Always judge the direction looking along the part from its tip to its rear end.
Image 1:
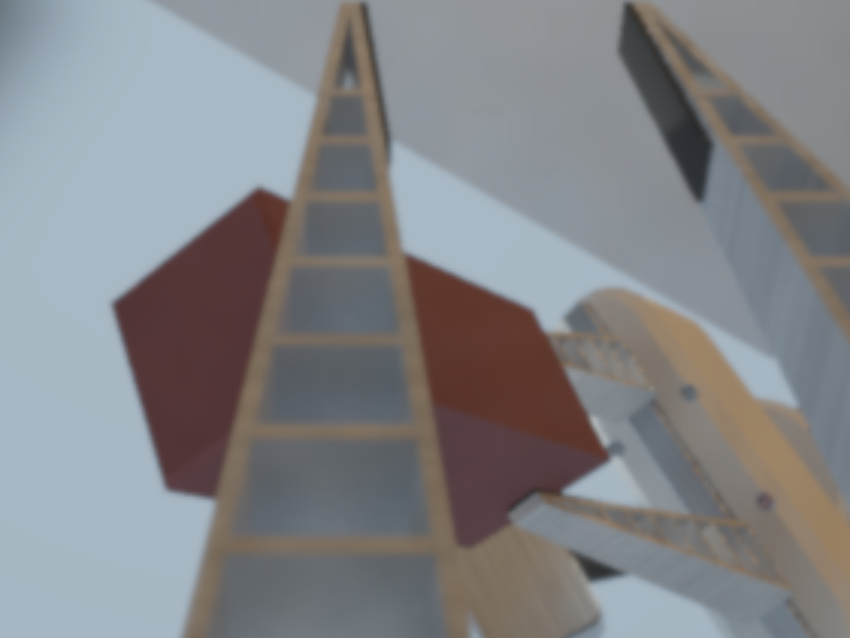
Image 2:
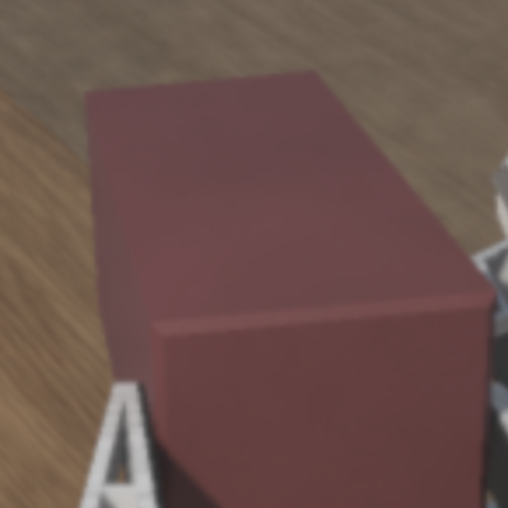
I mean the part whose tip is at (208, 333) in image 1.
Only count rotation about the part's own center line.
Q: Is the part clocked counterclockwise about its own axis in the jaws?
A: No

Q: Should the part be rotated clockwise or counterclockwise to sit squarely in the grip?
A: Counterclockwise
